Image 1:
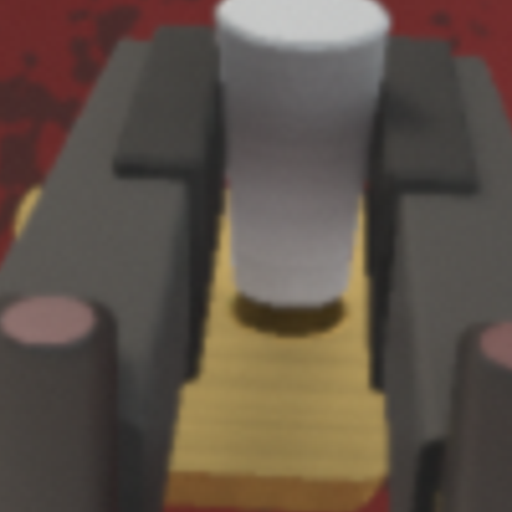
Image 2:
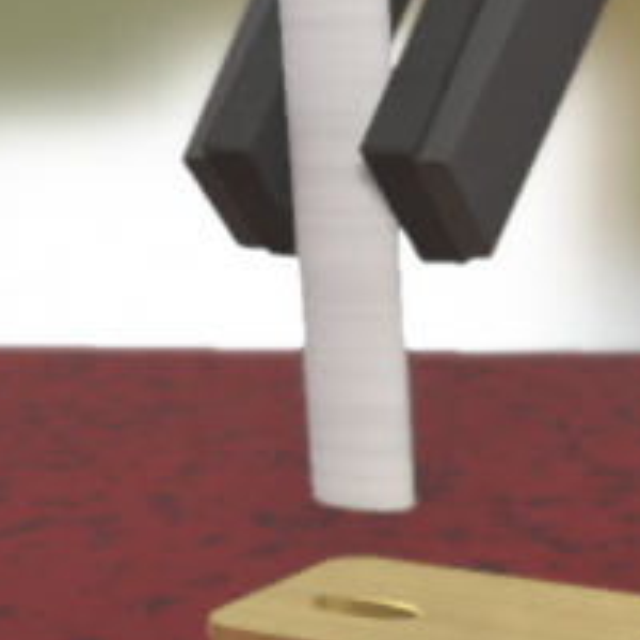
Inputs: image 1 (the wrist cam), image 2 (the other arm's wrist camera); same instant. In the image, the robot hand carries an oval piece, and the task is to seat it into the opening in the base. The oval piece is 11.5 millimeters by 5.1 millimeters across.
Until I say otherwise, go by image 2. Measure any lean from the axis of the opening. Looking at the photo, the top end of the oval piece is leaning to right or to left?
left

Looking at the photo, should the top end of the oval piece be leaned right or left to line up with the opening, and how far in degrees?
Right, 3°

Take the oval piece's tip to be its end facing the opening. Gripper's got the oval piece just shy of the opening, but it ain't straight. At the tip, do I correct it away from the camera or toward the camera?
Toward

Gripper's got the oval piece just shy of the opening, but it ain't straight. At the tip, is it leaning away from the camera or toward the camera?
Away

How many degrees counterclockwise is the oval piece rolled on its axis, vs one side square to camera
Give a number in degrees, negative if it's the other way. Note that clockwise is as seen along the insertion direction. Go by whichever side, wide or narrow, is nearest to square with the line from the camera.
-30

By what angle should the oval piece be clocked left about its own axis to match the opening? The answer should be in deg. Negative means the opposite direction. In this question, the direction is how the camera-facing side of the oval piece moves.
0
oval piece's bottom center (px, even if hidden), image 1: (290, 283)
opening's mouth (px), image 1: (288, 308)
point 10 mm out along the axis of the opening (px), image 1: (290, 287)
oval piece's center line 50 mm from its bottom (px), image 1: (302, 30)
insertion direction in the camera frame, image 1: [0.04, 0.22, 0.97]
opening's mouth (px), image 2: (364, 606)
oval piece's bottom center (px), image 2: (363, 502)
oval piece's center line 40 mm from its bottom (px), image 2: (339, 104)
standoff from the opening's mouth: 11 mm
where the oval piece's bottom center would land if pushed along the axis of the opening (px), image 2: (363, 607)
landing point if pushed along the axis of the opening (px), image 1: (288, 307)
